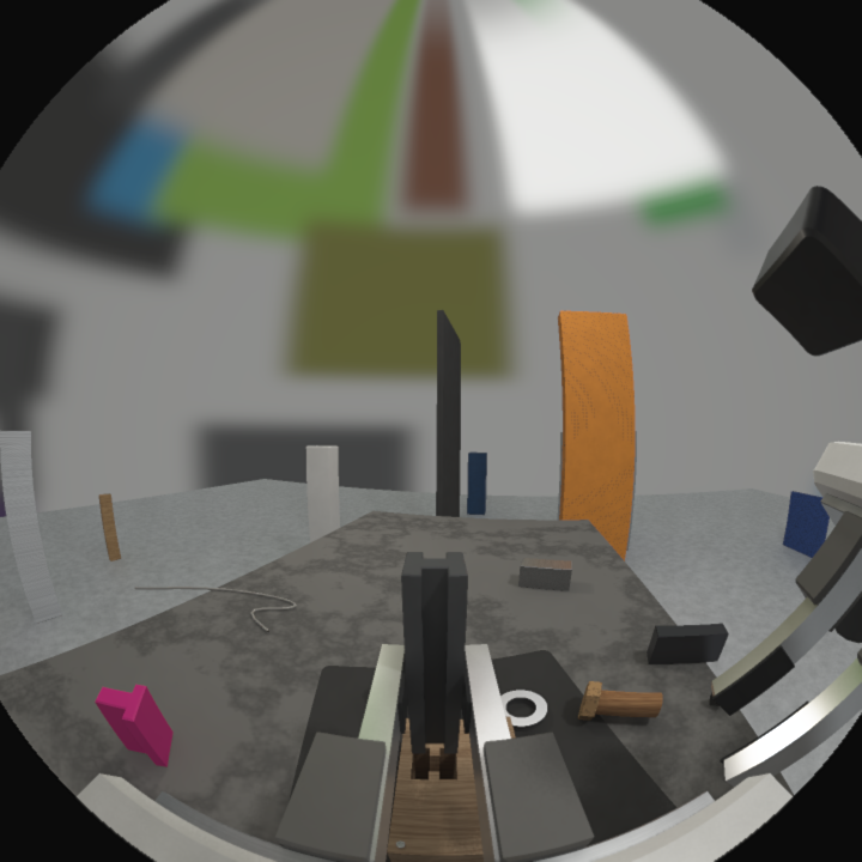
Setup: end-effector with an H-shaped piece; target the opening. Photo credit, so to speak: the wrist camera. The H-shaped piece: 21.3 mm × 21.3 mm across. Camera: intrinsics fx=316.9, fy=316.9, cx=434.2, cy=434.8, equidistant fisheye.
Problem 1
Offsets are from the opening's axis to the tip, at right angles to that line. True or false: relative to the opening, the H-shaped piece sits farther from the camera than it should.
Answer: False
